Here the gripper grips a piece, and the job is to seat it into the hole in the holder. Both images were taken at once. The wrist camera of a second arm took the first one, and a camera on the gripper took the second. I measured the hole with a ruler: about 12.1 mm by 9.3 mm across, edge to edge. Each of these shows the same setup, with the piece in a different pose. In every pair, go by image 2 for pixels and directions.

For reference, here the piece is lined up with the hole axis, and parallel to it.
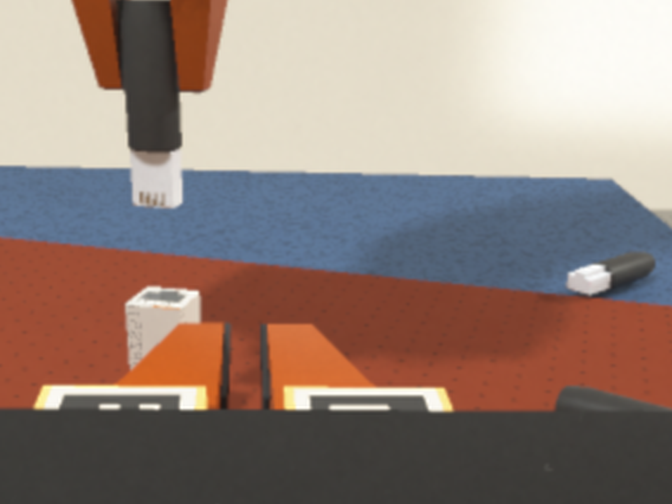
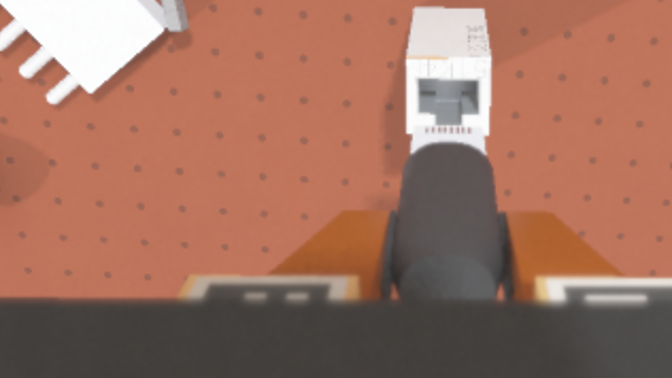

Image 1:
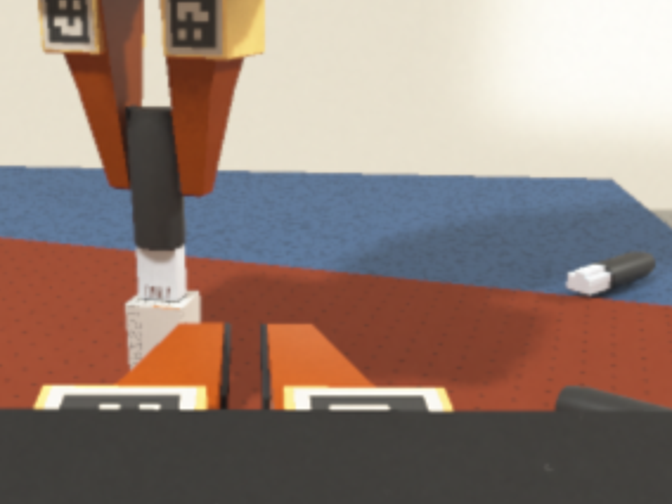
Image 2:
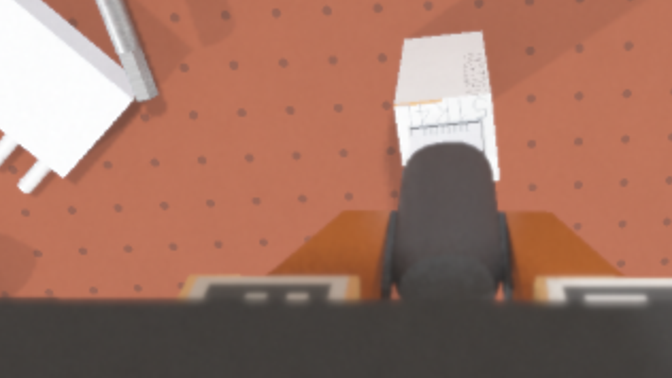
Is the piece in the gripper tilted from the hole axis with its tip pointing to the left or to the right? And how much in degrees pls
0°
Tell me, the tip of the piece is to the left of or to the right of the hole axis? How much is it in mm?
0.1 mm right
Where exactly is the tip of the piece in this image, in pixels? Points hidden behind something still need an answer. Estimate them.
(448, 144)

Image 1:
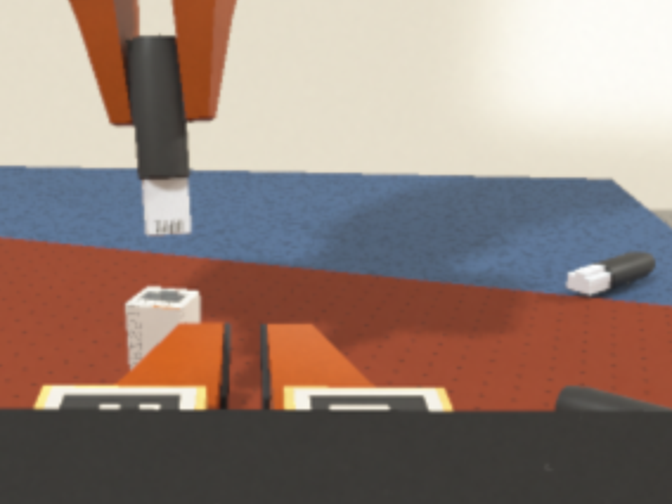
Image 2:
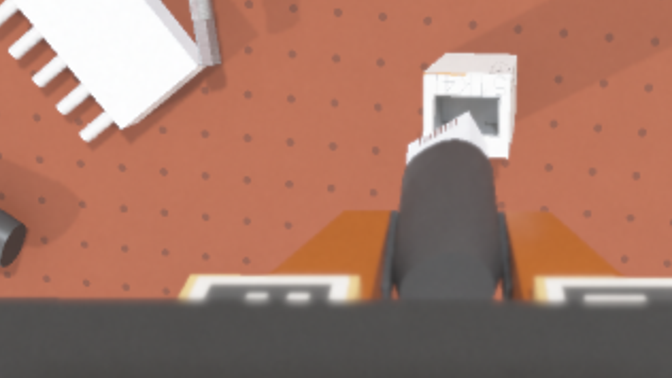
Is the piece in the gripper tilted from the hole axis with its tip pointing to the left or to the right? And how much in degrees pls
5° left
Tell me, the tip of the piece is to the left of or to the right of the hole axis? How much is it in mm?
1.7 mm left
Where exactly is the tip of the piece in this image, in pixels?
(448, 144)

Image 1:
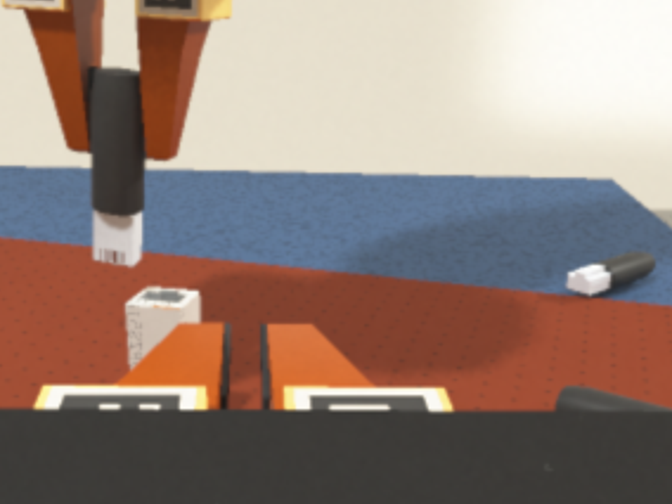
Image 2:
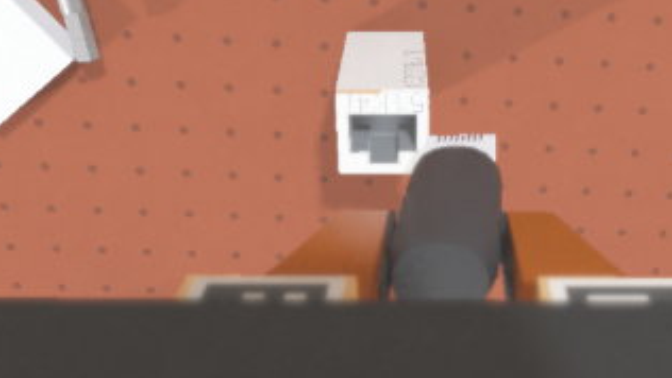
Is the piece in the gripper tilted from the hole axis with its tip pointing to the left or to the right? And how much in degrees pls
6° right
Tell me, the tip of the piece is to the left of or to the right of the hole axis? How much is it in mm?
13.3 mm right
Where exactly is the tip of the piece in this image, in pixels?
(461, 153)

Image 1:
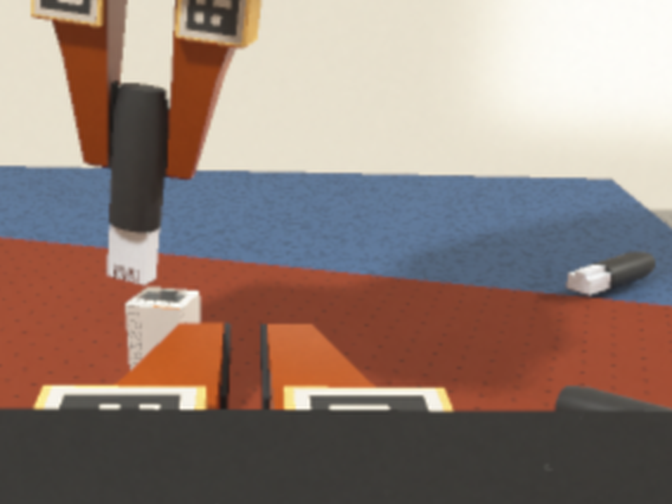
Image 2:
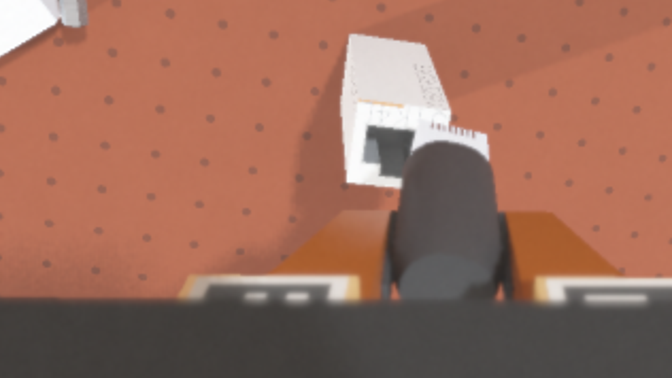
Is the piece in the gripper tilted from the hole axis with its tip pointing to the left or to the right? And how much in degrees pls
7° right
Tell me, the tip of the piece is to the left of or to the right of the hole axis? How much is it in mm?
8.4 mm right
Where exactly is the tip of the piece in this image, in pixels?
(448, 144)
